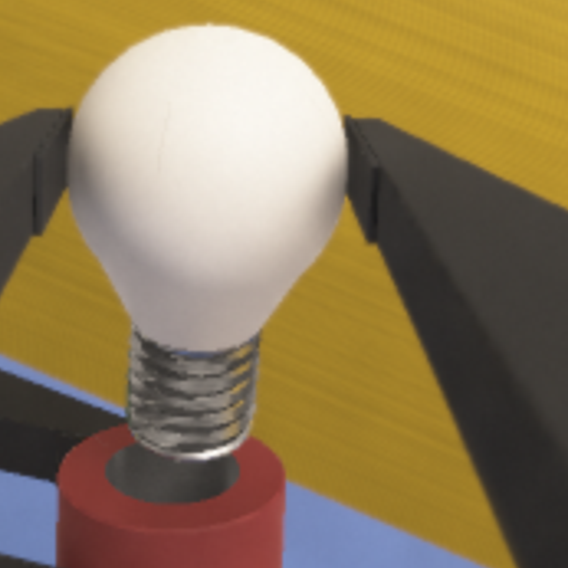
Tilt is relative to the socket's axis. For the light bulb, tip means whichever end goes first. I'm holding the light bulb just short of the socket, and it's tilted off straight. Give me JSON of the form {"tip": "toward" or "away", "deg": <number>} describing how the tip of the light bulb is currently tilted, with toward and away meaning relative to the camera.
{"tip": "away", "deg": 14}

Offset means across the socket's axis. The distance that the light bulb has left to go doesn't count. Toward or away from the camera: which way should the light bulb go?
Away from the camera

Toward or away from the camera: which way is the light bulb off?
Toward the camera

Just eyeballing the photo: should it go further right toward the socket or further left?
It should go further left.

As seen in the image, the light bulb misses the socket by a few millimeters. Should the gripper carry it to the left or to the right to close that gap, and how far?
To the left, 2.0 mm

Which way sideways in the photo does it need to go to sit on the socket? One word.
left

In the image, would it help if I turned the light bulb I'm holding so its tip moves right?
Yes
